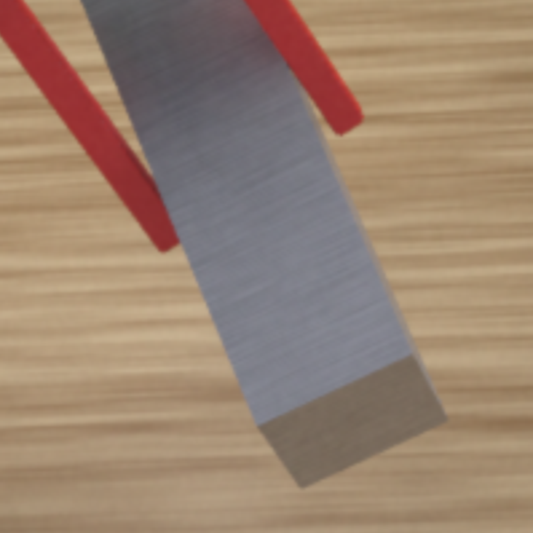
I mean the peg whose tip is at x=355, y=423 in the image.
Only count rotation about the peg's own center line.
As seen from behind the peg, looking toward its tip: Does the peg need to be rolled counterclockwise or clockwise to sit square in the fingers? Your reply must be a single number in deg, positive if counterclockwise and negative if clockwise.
-7.2
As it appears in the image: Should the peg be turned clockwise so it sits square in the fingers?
no
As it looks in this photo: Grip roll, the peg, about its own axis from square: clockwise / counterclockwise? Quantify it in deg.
clockwise, 7.2°
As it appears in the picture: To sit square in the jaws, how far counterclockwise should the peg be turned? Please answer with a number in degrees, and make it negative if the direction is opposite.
7.2
